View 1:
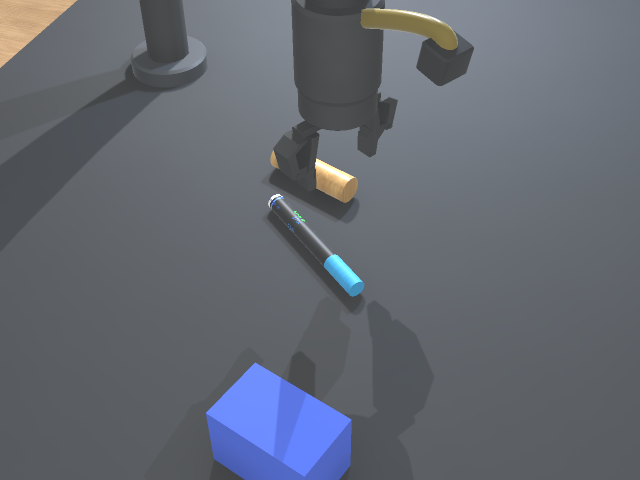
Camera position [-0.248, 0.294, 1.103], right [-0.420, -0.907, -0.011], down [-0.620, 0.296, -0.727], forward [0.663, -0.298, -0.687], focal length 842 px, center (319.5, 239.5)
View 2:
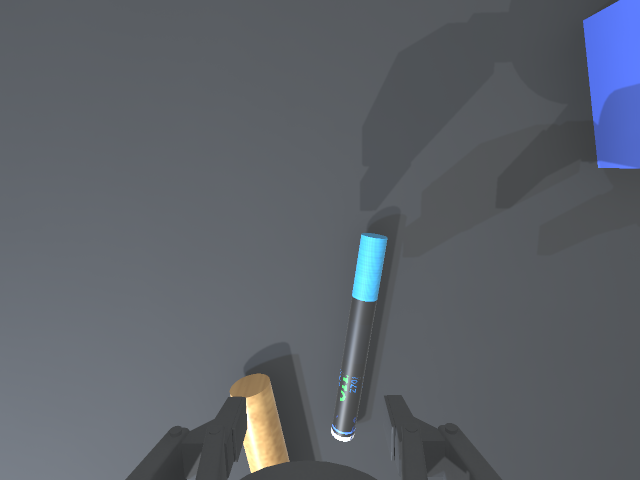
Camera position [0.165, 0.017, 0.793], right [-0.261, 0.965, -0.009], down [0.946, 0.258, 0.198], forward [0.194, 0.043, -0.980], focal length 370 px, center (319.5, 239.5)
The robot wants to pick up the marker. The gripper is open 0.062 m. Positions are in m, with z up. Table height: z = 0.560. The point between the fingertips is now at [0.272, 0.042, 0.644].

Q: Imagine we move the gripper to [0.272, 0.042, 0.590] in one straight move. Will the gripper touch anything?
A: No.

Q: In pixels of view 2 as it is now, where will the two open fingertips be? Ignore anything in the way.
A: [265, 353] and [368, 351]
